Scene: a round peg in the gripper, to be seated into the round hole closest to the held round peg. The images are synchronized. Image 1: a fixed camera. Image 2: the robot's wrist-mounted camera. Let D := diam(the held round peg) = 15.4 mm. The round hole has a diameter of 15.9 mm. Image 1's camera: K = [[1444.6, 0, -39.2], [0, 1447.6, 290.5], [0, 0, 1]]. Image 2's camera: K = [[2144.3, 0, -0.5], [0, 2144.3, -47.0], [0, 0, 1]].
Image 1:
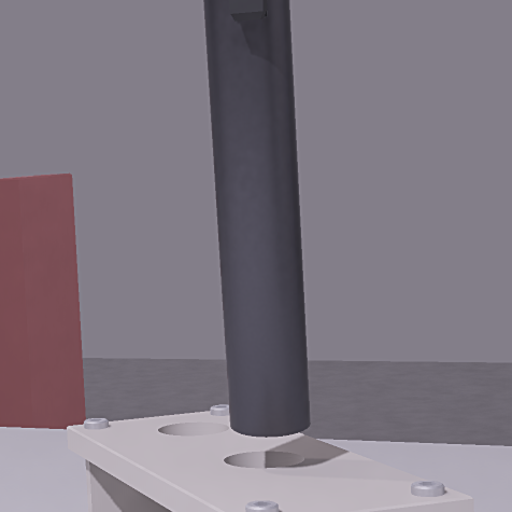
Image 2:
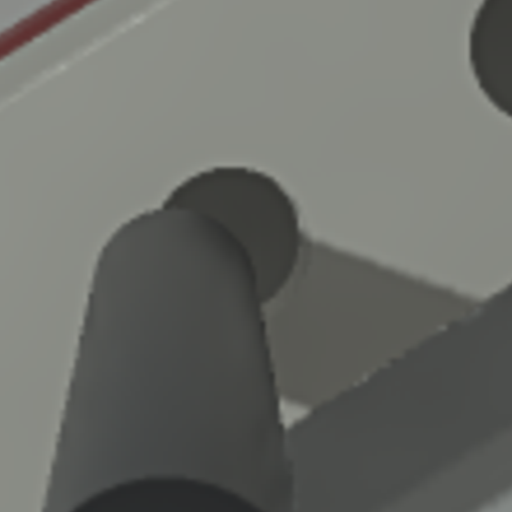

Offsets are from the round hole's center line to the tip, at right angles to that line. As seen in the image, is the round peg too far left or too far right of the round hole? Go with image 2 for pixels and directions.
Too far left
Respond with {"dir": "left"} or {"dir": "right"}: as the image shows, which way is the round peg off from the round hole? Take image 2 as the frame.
{"dir": "left"}
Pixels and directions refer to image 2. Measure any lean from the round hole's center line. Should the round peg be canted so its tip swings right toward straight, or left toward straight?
Left
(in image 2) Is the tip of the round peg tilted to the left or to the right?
The tip is tilted to the right.
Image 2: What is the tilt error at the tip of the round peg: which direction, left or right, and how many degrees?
Right, 8.3°
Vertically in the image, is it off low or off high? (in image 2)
Low
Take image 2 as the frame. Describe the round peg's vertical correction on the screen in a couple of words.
Move it up
